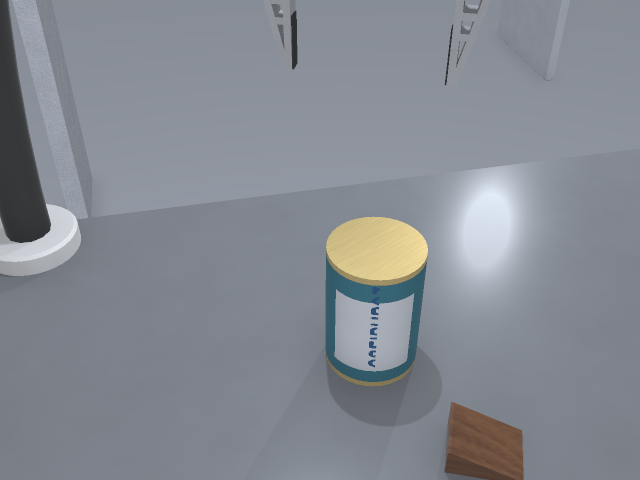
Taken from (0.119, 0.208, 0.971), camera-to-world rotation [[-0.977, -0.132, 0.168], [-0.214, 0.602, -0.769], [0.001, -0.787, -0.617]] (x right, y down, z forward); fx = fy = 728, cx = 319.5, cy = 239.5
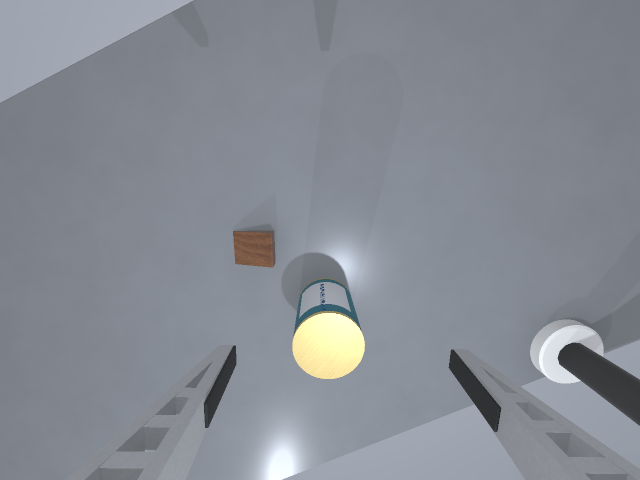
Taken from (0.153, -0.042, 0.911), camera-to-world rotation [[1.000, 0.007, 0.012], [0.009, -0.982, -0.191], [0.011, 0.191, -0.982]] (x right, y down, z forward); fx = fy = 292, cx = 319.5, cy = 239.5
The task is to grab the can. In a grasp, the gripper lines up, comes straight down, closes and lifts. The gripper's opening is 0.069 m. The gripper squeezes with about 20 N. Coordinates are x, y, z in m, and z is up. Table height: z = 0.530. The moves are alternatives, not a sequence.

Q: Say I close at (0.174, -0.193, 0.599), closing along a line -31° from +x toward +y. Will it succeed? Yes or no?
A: No

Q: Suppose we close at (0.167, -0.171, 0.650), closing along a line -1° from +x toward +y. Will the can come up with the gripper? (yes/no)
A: no
